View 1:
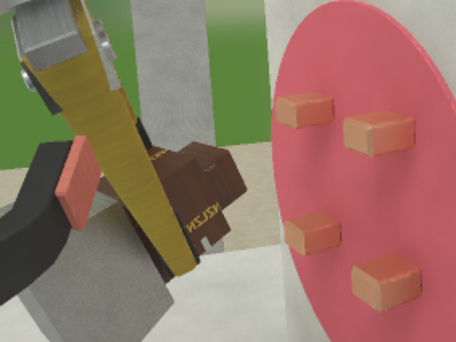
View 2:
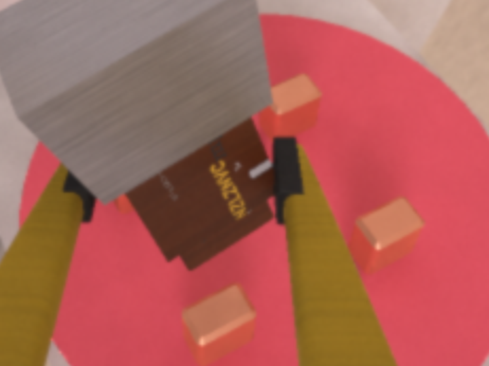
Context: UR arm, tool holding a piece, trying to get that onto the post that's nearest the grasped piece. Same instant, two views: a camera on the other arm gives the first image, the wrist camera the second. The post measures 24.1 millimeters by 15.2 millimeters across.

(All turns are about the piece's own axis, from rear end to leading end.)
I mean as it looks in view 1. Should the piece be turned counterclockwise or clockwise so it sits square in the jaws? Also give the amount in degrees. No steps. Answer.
26.2 degrees clockwise

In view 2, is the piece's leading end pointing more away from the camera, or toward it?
Away

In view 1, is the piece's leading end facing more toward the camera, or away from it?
Away
